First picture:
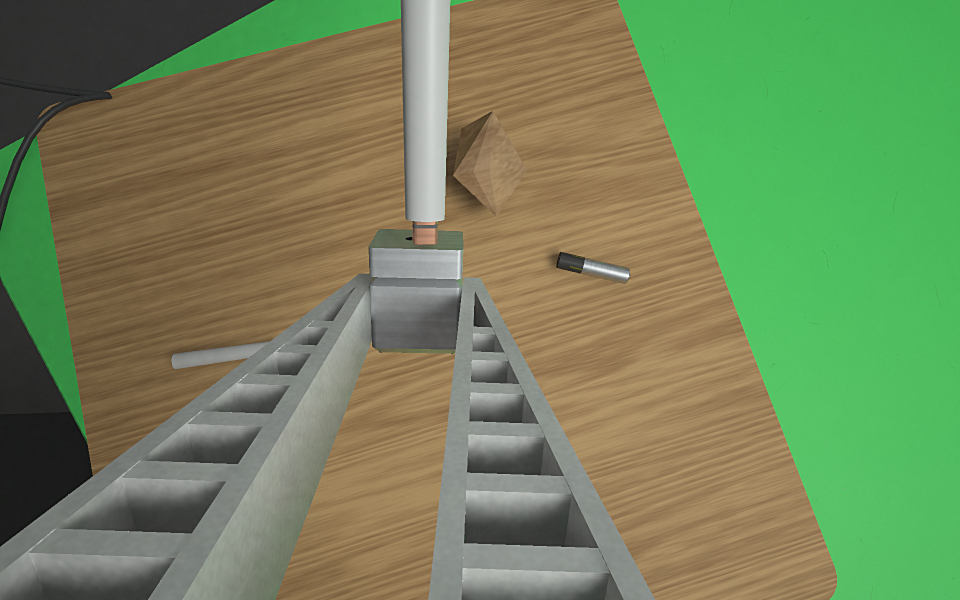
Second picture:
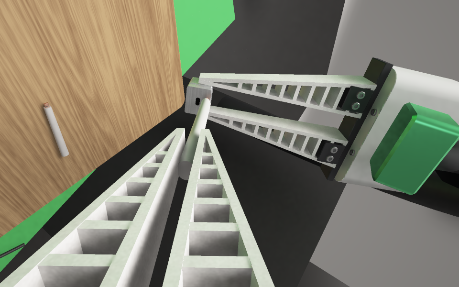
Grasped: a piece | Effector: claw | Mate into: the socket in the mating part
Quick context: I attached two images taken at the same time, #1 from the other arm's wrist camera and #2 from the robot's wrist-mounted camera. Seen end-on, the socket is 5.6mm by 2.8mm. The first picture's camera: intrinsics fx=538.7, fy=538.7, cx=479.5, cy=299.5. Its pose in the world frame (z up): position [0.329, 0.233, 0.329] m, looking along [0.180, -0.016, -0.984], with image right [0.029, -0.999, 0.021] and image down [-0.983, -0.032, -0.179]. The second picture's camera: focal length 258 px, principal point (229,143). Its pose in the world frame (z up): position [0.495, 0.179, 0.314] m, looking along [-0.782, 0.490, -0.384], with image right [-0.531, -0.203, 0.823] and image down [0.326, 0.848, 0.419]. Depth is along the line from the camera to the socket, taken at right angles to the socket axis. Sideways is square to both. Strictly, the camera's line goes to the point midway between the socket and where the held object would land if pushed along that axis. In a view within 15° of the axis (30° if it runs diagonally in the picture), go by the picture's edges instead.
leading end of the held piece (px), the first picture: (425,243)
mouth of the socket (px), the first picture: (418,238)
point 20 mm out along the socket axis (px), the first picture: (418,141)
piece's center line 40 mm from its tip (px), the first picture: (425,23)
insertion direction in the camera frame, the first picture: [-0.04, 0.93, 0.35]
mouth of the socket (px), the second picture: (197,101)
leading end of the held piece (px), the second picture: (206,101)
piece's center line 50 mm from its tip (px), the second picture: (196,136)
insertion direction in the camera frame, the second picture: [0.03, -0.49, 0.87]
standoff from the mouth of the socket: 1 mm
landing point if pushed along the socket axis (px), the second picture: (206,100)
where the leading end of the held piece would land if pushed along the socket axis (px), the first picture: (425,246)
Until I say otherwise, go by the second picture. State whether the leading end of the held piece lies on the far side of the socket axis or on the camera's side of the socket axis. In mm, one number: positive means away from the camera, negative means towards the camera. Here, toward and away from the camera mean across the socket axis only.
-3
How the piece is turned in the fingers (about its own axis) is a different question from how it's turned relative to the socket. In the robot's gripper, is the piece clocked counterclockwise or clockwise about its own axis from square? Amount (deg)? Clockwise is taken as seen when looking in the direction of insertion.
Unclear from this view: somewhere between 18° clockwise and 11° counterclockwise. A closer look or another angle would help.
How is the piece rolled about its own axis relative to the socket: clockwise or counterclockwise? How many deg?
Hard to tell from this view: somewhere between 9° clockwise and 20° counterclockwise. A closer look or another angle would help.
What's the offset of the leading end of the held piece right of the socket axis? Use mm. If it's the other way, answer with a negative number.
6
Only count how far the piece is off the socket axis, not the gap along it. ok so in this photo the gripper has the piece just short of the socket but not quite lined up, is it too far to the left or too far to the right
too far to the right
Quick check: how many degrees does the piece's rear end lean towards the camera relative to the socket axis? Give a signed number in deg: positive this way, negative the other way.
0
